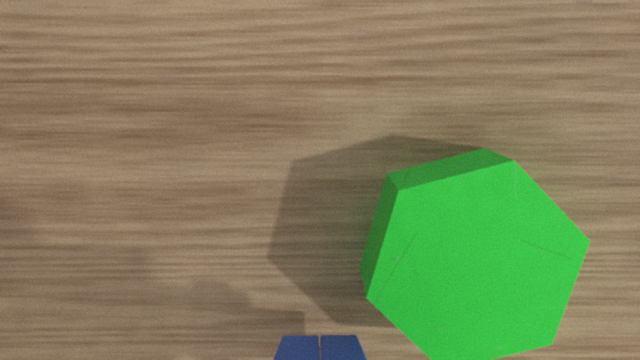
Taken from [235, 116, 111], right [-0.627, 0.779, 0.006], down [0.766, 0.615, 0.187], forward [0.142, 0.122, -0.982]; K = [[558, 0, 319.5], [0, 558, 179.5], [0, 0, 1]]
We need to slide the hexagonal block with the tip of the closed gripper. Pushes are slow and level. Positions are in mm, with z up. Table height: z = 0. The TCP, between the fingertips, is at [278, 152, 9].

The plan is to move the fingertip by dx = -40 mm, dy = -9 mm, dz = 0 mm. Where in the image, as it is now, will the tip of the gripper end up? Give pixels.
[416, 177]

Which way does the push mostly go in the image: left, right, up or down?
up

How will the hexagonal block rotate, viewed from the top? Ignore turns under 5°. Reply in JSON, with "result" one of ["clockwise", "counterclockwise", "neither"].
{"result": "clockwise"}
